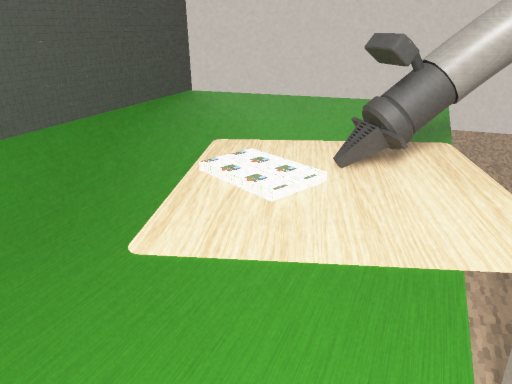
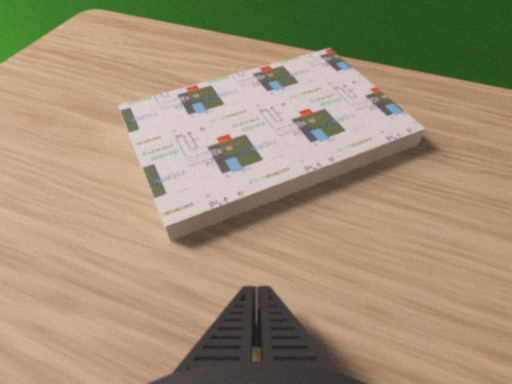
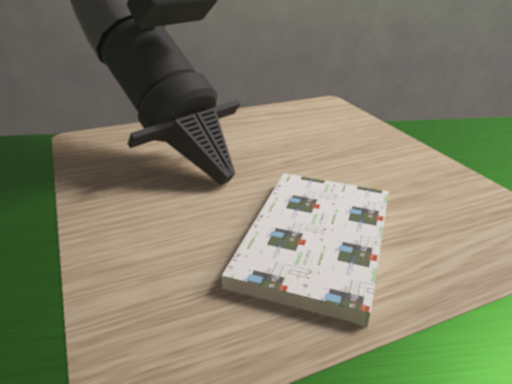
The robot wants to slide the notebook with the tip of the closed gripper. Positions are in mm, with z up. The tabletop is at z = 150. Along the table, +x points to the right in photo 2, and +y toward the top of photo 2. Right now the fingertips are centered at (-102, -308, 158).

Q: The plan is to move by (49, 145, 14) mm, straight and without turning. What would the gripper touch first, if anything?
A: The notebook
